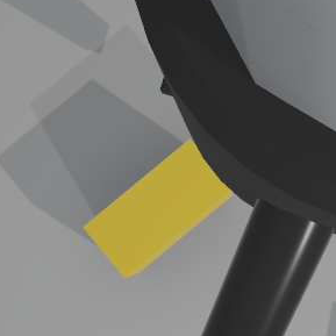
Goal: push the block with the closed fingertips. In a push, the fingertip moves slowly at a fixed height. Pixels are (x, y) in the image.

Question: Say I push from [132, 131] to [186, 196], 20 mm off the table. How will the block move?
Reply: It slides, and turns clockwise by about 40° (seen from above).

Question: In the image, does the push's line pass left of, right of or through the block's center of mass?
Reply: Right of it

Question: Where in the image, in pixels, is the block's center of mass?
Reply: [162, 210]
